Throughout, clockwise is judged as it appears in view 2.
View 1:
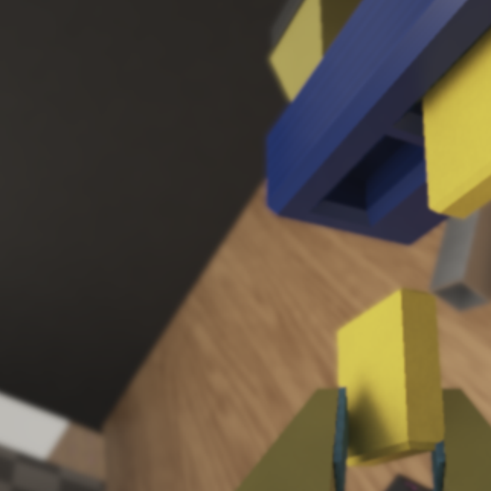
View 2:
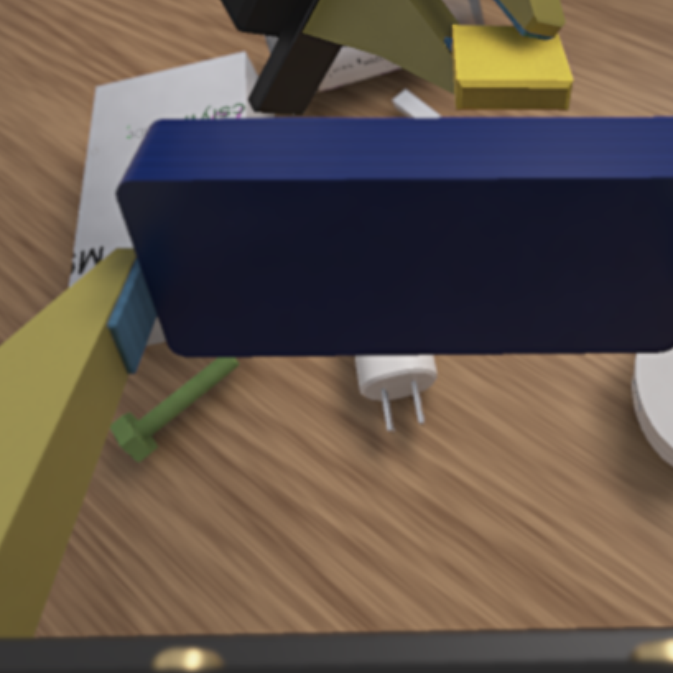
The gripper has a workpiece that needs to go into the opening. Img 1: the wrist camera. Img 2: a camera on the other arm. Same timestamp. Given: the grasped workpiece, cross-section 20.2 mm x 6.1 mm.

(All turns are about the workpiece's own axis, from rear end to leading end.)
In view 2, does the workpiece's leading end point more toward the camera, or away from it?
Toward
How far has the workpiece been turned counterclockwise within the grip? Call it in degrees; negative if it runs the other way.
+30
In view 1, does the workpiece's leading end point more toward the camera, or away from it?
Away
